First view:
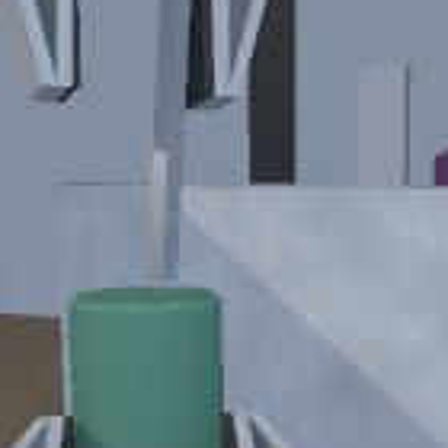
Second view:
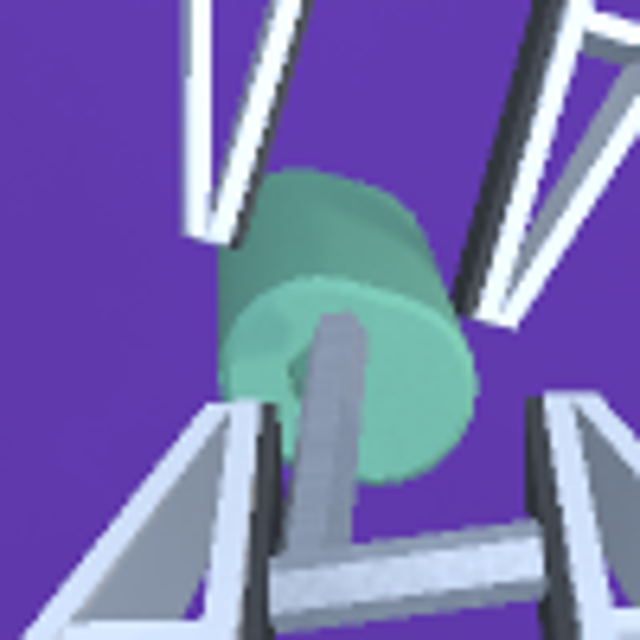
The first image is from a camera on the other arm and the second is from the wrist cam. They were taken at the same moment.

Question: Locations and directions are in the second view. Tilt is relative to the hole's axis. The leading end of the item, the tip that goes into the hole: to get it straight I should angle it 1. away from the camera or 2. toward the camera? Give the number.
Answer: 1

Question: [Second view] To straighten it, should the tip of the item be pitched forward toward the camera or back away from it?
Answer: The tip should be pitched back away from the camera.

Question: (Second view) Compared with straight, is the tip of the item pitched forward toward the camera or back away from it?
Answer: The tip is pitched forward toward the camera.

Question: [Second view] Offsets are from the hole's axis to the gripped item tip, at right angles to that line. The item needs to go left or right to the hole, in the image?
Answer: Left

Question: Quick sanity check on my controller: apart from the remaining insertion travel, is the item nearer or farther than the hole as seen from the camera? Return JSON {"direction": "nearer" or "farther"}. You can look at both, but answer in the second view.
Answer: {"direction": "nearer"}

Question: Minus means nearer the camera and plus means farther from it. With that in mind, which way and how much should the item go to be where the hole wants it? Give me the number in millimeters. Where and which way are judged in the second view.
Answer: +3.4 mm

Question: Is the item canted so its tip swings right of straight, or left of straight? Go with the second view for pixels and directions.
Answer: Right

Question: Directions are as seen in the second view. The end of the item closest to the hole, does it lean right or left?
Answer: It leans right.

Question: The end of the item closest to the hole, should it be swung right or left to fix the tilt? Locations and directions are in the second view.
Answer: It should be swung left.
